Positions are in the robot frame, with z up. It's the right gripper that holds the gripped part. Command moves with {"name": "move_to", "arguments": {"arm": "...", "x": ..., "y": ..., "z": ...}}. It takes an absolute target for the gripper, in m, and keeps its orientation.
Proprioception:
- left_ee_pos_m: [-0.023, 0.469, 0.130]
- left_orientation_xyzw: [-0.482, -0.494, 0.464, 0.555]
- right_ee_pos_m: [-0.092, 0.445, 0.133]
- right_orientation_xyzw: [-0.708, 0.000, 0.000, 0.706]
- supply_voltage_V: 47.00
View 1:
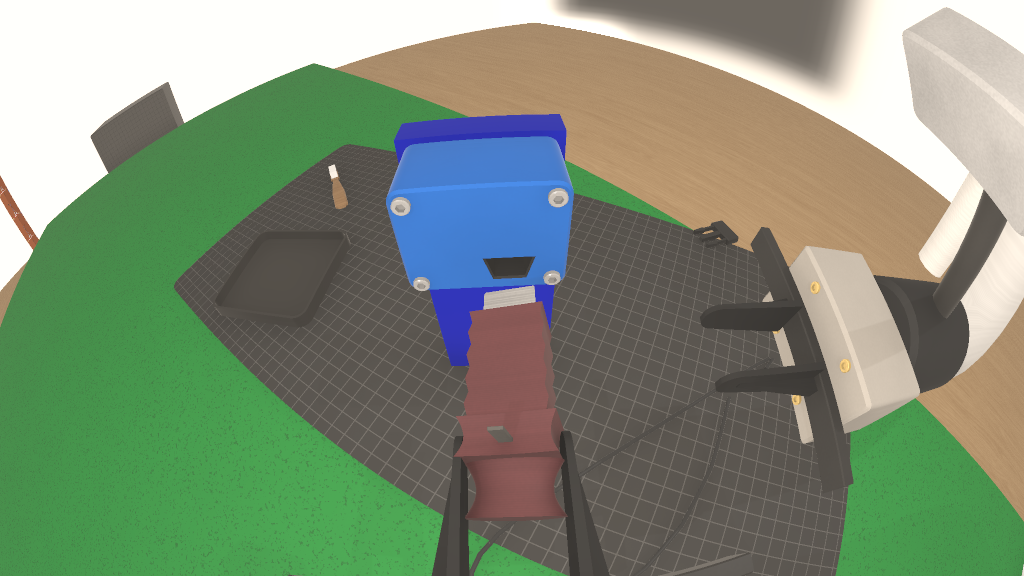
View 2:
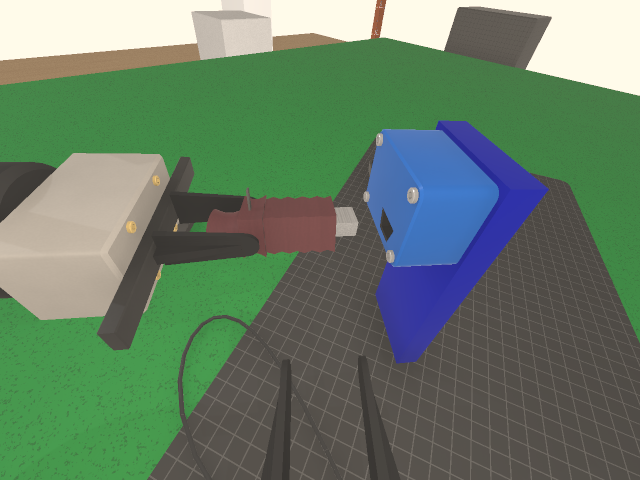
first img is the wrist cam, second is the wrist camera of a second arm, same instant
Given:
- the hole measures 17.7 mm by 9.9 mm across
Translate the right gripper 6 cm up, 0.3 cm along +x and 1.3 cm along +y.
{"name": "move_to", "arguments": {"arm": "right", "x": -0.089, "y": 0.458, "z": 0.193}}
